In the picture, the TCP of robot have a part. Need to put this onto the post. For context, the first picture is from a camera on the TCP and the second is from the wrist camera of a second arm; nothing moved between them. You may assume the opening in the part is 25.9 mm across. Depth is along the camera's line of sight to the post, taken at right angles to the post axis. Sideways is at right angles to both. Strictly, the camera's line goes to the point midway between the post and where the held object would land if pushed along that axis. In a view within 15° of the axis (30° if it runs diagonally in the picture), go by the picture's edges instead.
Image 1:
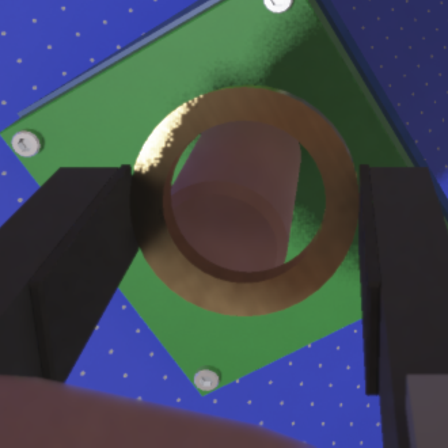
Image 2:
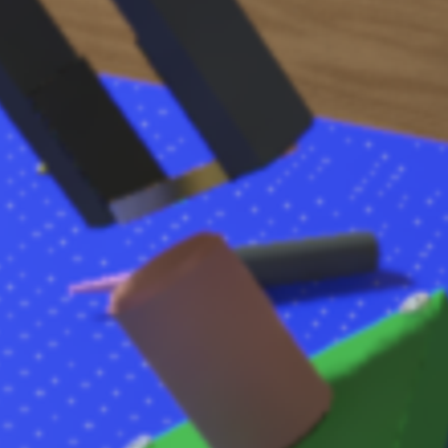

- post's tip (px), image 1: (217, 248)
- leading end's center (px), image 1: (248, 194)
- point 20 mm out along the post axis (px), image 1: (190, 326)
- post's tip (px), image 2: (160, 264)
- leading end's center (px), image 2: (211, 187)
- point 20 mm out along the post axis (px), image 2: (97, 177)
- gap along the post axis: 6.3 mm
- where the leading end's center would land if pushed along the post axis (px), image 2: (229, 214)
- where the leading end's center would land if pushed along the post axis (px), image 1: (254, 176)
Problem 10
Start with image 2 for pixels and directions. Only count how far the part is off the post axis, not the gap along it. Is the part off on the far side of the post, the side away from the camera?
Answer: Yes
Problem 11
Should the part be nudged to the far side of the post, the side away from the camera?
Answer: No
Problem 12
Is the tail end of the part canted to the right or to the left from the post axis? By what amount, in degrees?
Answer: right, 11°
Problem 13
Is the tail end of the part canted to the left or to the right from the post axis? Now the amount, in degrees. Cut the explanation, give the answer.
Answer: right, 11°
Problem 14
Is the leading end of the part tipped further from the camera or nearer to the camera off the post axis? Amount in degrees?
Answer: nearer, 8°
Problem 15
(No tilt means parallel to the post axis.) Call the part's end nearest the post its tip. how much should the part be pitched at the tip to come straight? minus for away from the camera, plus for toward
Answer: -8°
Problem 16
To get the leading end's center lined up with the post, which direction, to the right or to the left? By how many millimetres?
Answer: left, 16.0 mm
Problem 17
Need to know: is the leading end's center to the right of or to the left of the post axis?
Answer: right
